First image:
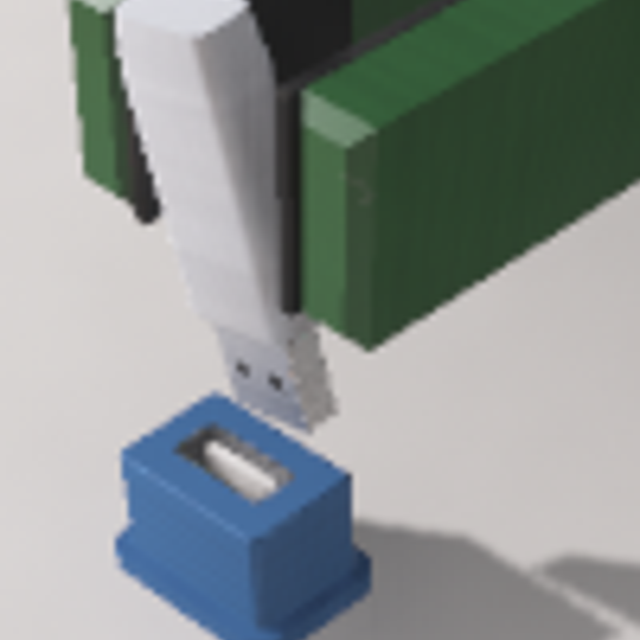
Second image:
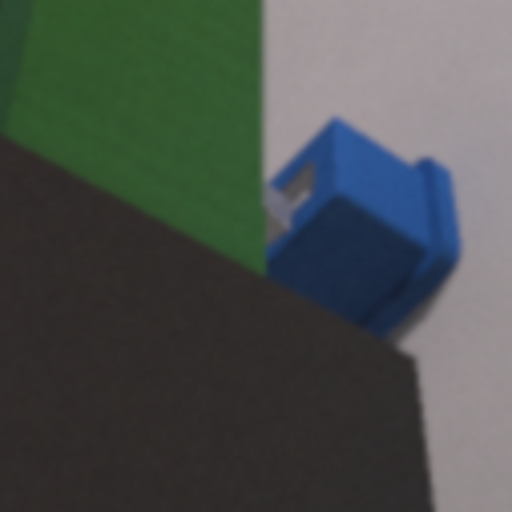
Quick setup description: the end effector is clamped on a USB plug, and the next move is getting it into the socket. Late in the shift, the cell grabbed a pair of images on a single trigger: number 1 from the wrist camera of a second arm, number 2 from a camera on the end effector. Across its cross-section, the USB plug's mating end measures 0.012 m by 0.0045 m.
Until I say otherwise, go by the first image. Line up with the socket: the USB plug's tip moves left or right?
left

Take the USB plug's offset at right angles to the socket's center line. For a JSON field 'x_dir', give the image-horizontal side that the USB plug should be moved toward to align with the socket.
left

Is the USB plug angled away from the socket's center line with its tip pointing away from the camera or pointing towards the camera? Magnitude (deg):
4 degrees towards

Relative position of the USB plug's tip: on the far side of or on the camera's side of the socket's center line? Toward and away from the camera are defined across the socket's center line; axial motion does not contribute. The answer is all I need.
far side
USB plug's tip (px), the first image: (286, 408)
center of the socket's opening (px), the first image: (233, 462)
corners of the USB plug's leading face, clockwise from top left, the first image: (235, 403), (264, 381), (339, 413), (309, 436)
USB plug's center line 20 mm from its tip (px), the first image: (242, 246)
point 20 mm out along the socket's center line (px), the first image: (218, 305)
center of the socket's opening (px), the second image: (276, 211)
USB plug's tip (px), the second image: (253, 246)
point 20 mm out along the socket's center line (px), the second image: (135, 123)
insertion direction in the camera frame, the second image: [0.80, 0.55, 0.25]
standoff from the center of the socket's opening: 3 mm
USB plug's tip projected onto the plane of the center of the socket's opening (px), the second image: (273, 259)
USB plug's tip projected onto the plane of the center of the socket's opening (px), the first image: (287, 429)
